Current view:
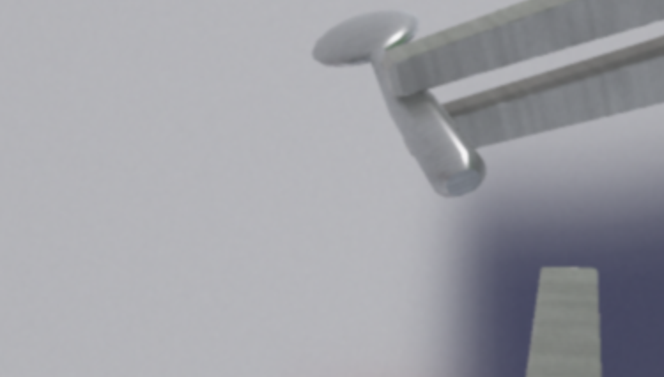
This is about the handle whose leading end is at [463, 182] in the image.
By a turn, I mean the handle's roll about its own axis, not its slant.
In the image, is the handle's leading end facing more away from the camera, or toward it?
toward
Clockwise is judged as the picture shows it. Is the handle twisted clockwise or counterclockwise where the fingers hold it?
counterclockwise
